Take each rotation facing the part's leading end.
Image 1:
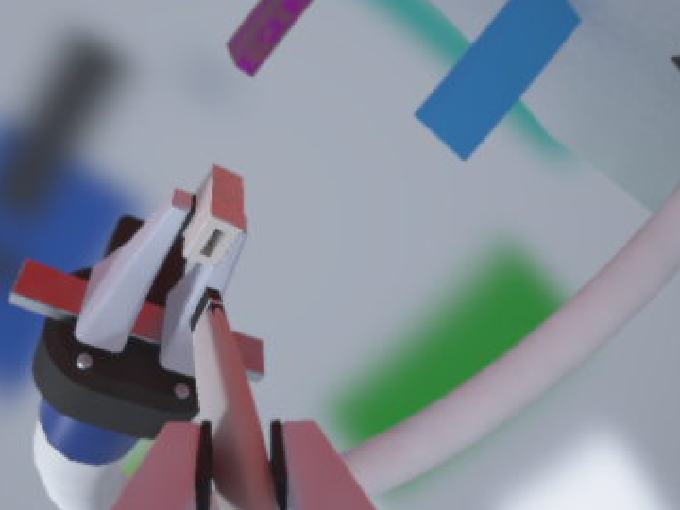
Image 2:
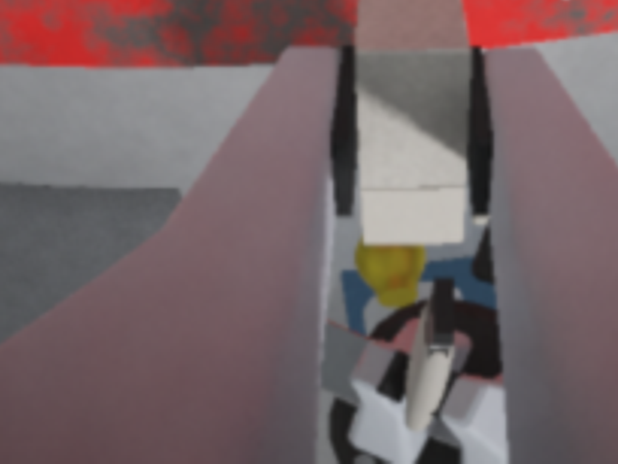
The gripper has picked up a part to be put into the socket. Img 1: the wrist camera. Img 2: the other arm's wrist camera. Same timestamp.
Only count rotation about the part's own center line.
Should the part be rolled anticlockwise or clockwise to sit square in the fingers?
clockwise
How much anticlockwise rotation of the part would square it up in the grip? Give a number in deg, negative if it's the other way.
-26
